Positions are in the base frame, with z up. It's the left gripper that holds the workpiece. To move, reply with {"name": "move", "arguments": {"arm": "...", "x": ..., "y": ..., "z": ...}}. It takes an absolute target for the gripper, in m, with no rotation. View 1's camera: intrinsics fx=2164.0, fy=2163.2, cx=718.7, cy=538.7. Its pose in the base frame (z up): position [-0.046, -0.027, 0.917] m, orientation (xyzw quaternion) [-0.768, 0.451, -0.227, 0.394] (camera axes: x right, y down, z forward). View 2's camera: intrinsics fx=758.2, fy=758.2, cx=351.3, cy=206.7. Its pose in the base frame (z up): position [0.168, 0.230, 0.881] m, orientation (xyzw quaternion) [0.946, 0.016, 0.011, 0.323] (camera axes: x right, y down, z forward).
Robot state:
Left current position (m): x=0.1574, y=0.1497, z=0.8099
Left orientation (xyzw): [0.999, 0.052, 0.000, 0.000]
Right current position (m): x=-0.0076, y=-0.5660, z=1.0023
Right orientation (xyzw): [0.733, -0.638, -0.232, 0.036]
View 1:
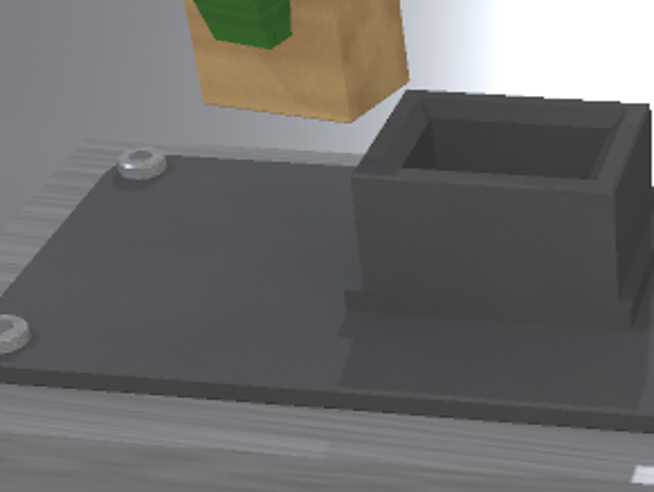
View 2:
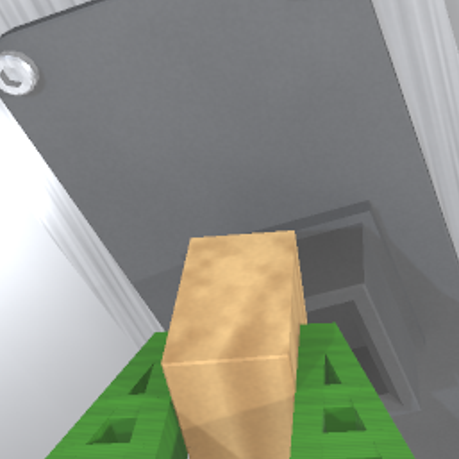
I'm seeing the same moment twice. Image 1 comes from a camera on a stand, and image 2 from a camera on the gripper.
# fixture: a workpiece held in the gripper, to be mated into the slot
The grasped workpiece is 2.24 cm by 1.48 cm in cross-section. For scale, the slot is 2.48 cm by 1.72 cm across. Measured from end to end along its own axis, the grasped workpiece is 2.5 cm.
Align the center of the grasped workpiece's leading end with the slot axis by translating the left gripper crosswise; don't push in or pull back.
{"name": "move", "arguments": {"arm": "left", "x": 0.1679, "y": 0.1261, "z": 0.8099}}
